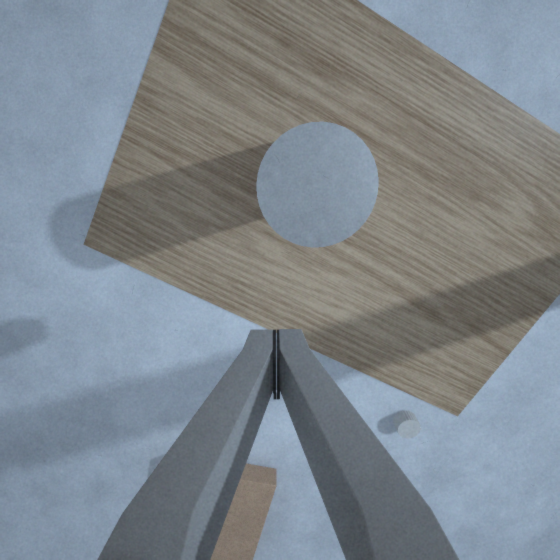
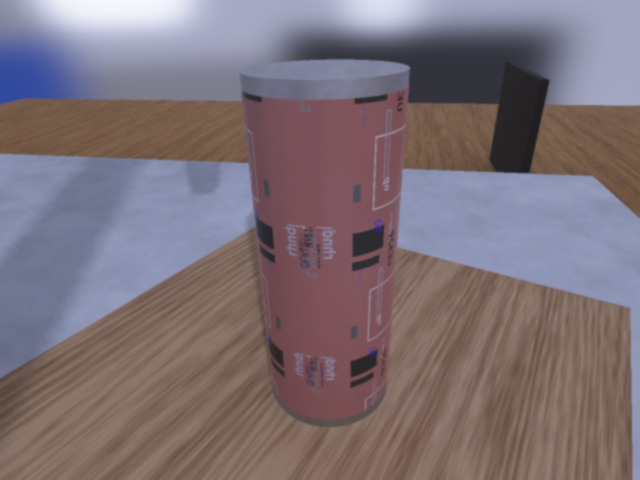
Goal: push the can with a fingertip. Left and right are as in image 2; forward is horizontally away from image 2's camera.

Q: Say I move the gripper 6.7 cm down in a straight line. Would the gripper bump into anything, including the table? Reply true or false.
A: false
